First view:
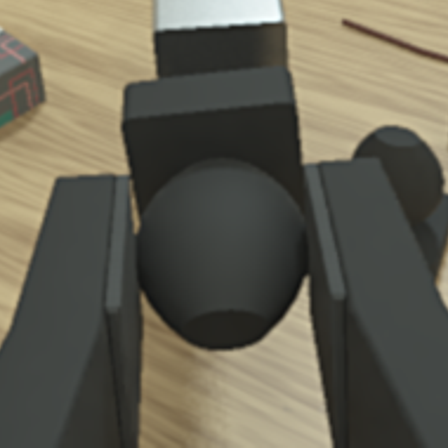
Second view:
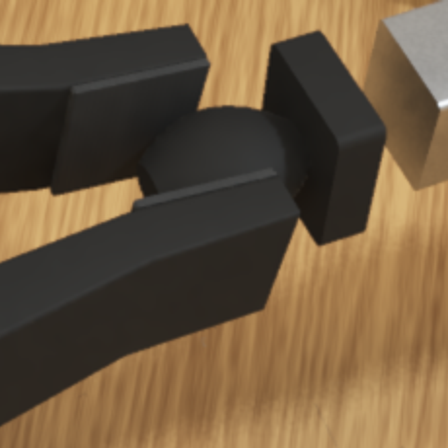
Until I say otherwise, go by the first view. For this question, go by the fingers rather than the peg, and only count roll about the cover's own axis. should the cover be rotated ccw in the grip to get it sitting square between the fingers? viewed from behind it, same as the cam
no
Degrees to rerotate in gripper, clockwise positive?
+3.5°
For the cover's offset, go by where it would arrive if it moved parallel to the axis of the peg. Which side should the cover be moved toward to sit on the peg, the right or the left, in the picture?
right
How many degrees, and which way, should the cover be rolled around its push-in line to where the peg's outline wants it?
2.8° clockwise.
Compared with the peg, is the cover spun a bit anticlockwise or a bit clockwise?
anticlockwise
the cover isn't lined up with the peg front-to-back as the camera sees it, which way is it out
back, away from the camera
